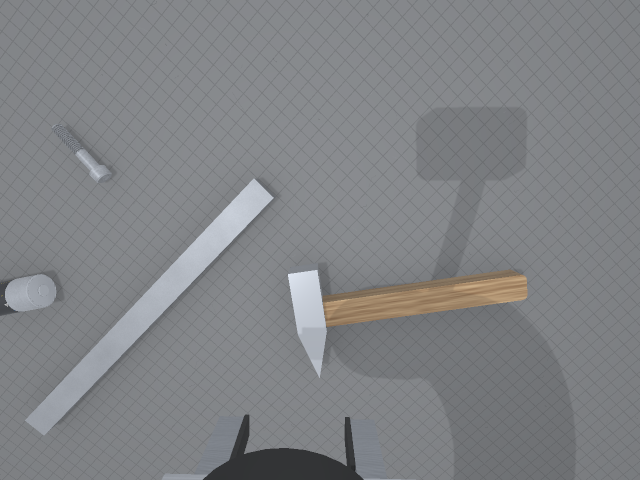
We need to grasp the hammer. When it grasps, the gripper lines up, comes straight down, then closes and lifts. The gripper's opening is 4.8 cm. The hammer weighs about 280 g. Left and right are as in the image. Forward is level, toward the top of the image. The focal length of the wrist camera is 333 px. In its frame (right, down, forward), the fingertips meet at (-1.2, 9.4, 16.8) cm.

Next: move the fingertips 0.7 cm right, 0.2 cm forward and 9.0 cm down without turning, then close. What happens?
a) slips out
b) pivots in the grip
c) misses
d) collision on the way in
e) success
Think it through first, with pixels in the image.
Open fingertips: (283, 339) and (346, 340)
Their height above the table: 1.9 cm
Way in: clear.
The fingers overlap it by 0.3 cm from their tips.
Width at the pads: 2.0 cm
Once gripped, the pads press on it about 10° from head-on.
Weight: about 280 g
Center of mass: (322, 309), 2.3 cm horizontally from the middle of where it's gripped
The pads can hold that.
Answer: e

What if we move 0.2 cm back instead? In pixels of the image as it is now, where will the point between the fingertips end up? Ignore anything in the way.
(297, 429)

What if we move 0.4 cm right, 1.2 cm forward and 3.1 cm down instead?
(307, 369)

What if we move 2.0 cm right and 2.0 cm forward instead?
(337, 388)

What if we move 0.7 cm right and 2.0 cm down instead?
(312, 400)

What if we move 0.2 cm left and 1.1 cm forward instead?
(292, 406)

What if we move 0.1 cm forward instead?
(297, 424)
